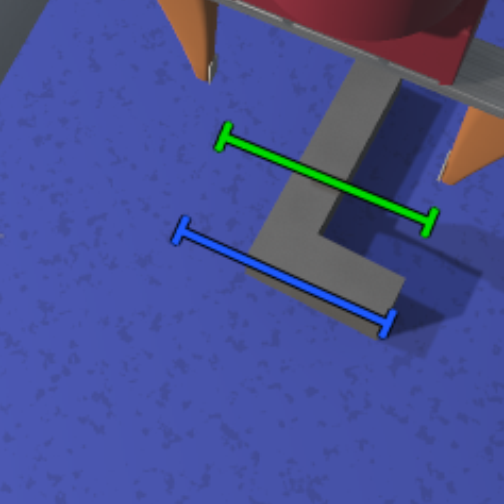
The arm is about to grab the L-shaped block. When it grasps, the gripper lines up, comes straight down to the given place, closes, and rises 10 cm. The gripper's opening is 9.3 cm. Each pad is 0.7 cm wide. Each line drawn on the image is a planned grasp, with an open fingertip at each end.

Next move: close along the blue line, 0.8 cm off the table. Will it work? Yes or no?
No
